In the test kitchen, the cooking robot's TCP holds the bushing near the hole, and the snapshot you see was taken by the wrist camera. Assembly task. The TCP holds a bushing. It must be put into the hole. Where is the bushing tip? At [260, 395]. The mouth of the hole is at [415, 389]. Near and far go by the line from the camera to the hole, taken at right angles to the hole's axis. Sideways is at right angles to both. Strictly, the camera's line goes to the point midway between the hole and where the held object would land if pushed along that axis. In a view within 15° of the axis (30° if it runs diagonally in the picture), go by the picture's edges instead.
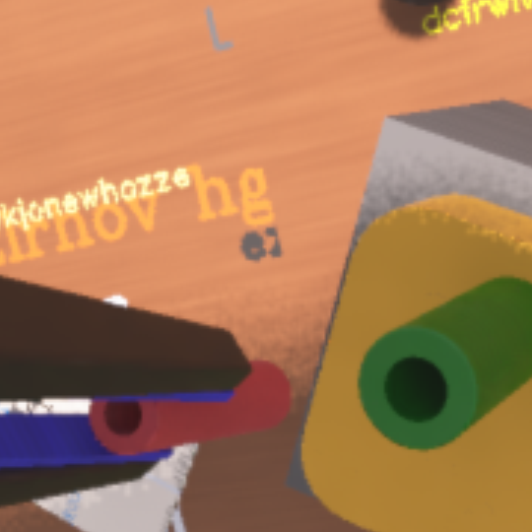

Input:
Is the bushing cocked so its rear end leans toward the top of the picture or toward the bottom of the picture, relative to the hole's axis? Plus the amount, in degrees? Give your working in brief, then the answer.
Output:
Leading end at [260, 395]
20 mm back along its center line: [160, 408]
If it were straight, that would be at [166, 443]
The difference has a component of 32.4 px toward the top of the picture
At about 10.62 px/mm, that's 32.4 / 10.62 = 3.1 mm
Its rear end leans asin(3.1 / 20) = 9° that way, so its leading end points toward the bottom of the picture
So: 9 degrees up
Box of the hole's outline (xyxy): [384, 356, 447, 422]
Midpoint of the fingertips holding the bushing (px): [189, 406]
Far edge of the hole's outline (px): [389, 404]
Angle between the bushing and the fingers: 10 degrees
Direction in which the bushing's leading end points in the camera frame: [0.38, -0.07, 0.92]
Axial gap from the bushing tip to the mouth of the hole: 36.0 mm
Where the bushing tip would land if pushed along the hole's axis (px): [382, 331]
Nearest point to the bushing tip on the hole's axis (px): [300, 464]
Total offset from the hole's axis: 8.6 mm
